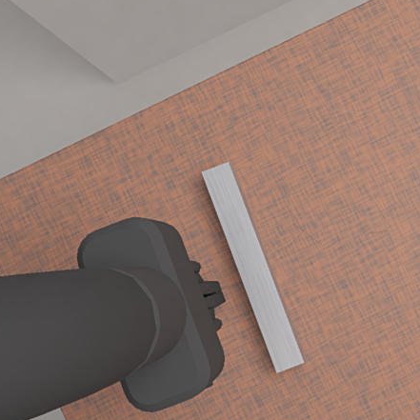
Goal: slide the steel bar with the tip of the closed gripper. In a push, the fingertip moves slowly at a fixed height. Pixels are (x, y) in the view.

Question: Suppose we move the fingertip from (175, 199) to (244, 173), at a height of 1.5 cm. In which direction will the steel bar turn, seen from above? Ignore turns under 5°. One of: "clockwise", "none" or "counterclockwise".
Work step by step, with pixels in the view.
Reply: In the view, it goes mostly right.
The center of mass is at (254, 266).
The push's line passes above the center of mass.
Pushing right, above the center of mass, turns it clockwise.
Answer: clockwise
